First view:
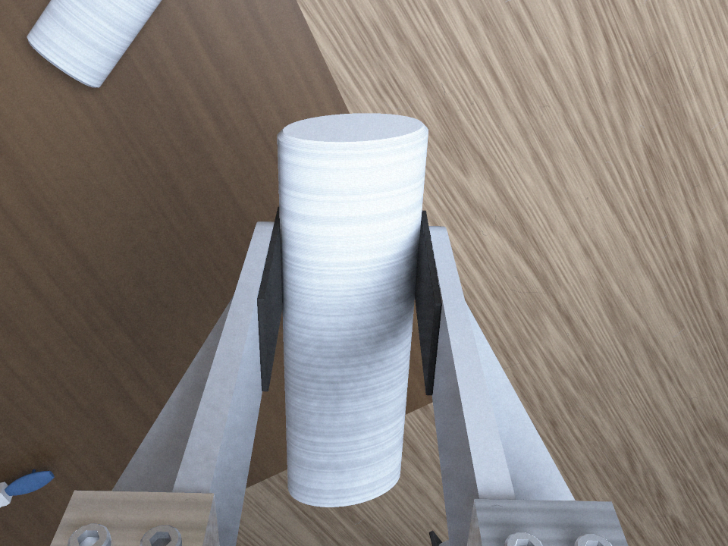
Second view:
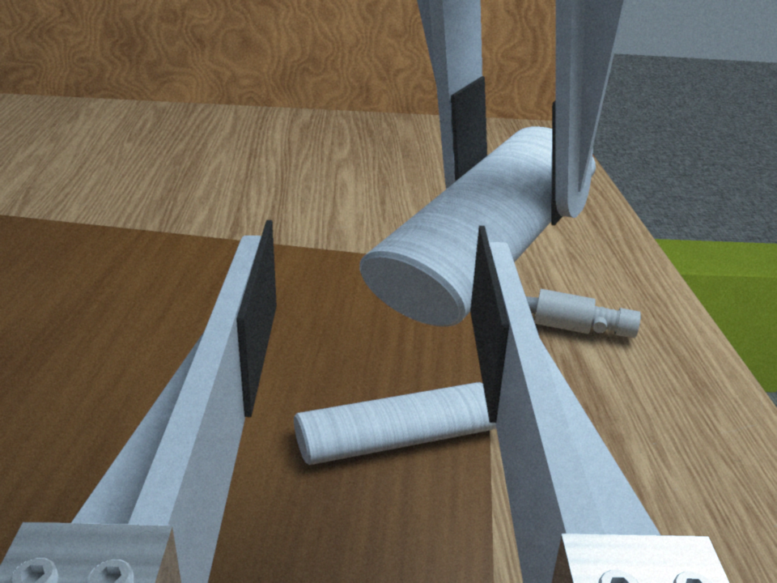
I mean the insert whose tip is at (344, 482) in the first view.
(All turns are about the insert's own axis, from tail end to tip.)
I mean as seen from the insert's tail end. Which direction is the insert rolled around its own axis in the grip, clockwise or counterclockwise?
counterclockwise
